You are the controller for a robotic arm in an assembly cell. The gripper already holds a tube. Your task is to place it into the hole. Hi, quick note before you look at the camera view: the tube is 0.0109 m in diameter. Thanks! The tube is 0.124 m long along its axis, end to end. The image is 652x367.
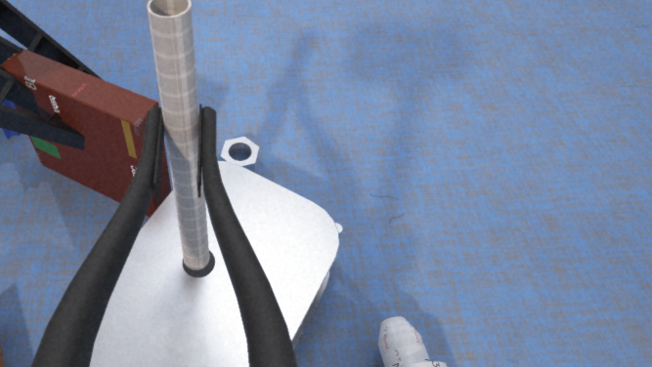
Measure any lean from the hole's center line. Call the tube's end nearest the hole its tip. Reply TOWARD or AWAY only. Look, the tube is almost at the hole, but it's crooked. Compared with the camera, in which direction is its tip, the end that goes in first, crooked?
TOWARD
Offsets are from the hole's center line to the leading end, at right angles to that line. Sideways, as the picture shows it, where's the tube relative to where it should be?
Too far left
